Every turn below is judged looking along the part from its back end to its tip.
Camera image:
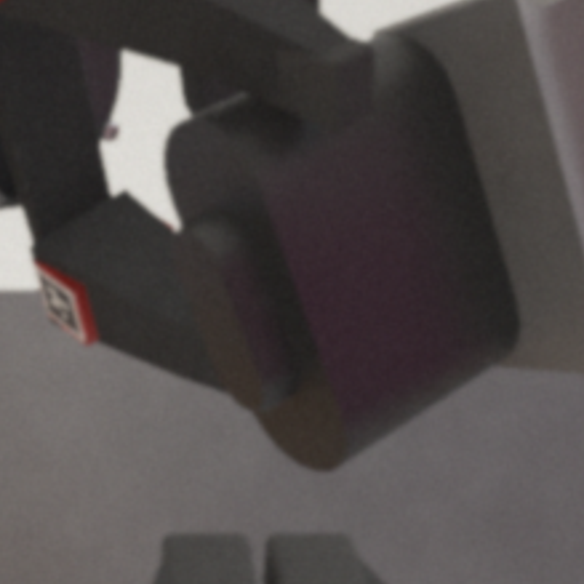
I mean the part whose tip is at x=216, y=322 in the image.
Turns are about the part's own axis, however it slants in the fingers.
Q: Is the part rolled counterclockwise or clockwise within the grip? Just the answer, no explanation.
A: Clockwise
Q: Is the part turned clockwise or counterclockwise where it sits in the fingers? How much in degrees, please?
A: Clockwise, 30.6 deg
